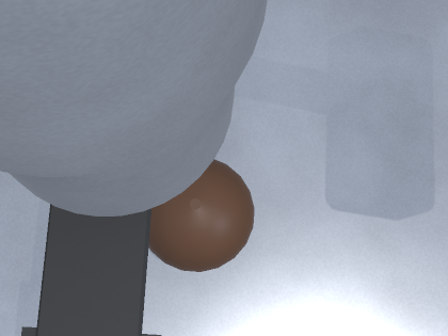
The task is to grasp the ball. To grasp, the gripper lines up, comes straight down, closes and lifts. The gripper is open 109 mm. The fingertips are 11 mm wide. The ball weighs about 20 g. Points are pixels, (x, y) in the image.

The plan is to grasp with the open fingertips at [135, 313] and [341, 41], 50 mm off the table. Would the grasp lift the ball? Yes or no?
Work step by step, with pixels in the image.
Way in: clear.
Between the pads: nothing. They close 10 mm short of it.
Answer: No
